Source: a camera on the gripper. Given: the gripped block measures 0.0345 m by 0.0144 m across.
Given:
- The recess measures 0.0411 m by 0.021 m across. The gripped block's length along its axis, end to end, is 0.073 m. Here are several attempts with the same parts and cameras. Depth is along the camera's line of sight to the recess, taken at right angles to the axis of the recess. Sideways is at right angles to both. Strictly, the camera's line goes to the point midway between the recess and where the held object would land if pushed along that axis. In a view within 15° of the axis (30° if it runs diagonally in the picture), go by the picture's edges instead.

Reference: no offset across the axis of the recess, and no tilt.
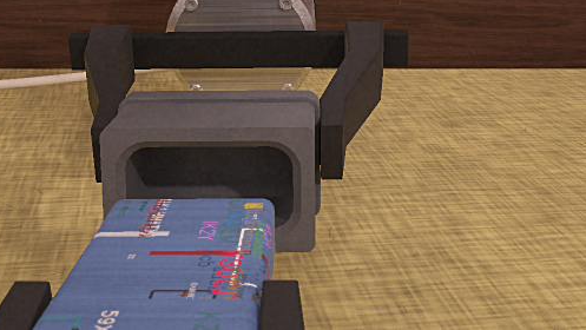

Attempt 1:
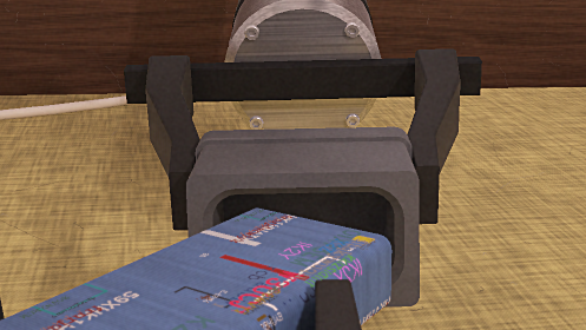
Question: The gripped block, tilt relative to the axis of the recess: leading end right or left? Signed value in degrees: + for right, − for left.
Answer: 32

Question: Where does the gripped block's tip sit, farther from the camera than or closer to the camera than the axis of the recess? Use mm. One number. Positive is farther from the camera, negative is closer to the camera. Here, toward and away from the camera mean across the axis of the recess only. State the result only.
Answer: -3

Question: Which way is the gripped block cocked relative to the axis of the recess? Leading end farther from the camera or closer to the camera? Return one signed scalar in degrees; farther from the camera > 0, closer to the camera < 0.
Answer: 3

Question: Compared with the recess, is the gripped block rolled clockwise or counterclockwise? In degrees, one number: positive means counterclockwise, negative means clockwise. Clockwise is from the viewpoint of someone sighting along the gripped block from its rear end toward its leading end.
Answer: -1

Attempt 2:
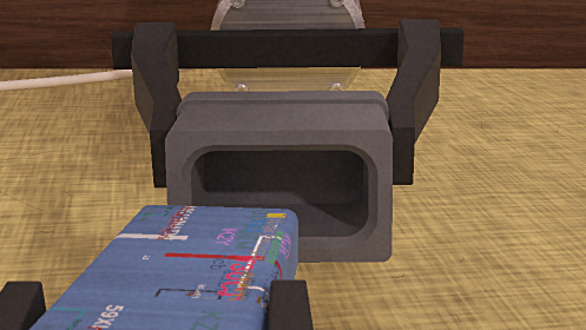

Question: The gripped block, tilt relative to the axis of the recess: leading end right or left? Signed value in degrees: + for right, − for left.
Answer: 6

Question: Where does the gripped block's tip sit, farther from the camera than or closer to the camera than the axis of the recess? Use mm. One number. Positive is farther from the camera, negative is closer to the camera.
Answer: 7

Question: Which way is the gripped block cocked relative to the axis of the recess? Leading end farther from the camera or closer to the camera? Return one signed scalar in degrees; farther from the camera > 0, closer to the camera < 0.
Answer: 2

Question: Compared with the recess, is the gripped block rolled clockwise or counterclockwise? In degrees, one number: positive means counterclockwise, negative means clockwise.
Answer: 0

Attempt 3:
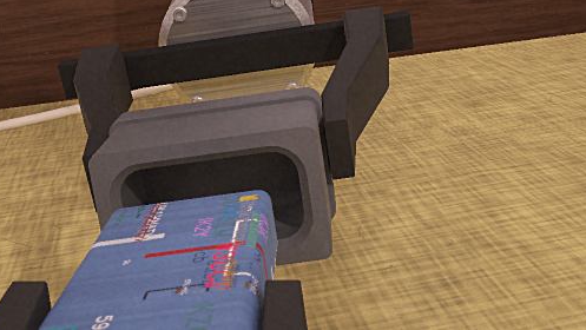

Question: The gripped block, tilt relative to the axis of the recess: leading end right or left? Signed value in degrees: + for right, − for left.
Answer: 0

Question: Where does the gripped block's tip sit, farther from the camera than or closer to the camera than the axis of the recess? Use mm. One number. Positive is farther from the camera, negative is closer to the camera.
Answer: 2

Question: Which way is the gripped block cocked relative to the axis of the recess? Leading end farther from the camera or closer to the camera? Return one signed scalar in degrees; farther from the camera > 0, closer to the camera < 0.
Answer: 0

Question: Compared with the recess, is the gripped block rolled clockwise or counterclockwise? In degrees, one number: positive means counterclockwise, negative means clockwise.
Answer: 0

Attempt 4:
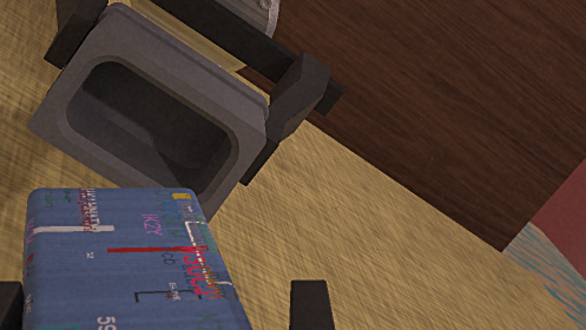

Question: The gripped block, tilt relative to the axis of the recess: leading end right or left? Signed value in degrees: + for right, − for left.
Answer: -14

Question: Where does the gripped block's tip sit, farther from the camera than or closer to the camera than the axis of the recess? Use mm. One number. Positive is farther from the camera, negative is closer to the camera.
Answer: 9

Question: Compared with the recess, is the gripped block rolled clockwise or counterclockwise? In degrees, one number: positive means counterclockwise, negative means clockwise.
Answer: 27

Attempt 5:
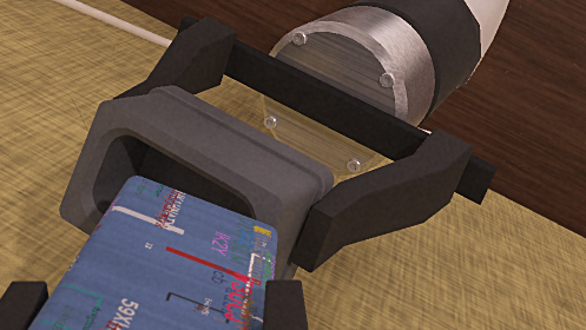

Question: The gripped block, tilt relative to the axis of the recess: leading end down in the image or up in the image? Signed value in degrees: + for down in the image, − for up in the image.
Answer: -17

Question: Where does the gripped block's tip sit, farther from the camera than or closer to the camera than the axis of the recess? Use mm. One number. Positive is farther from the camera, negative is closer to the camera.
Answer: -11

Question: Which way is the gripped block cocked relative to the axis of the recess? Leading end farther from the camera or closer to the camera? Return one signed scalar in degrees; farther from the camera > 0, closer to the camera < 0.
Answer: 14

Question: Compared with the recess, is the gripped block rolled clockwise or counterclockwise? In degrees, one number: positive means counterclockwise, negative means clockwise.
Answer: 1

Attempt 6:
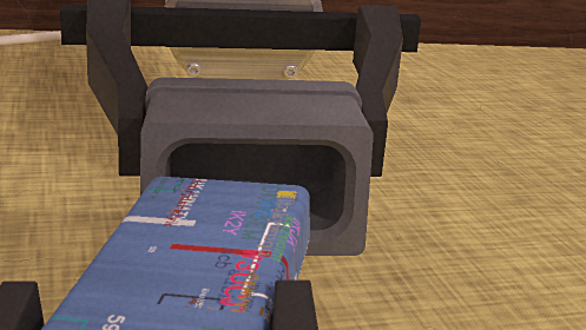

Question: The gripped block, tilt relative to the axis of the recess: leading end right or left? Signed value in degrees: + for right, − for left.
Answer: 15

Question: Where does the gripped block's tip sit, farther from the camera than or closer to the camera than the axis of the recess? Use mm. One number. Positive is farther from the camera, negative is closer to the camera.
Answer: -1

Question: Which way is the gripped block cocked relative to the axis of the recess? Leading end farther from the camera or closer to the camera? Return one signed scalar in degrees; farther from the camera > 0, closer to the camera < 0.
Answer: -3

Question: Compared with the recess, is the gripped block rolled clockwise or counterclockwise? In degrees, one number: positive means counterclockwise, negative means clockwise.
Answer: 3

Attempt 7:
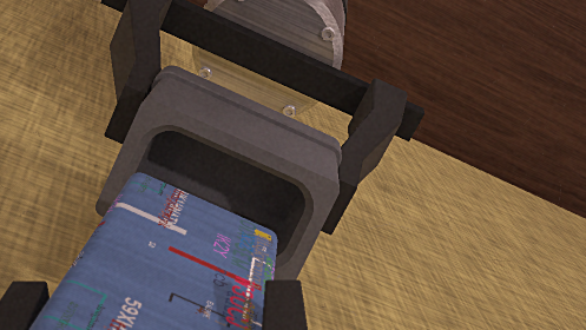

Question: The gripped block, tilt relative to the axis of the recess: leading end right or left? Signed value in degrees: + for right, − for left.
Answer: 0

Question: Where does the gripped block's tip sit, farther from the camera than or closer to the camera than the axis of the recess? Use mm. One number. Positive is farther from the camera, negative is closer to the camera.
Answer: 0

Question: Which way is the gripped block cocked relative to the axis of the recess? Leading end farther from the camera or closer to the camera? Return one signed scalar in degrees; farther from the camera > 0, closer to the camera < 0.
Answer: 0

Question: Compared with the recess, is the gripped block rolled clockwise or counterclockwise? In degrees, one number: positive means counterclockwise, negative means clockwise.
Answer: 0
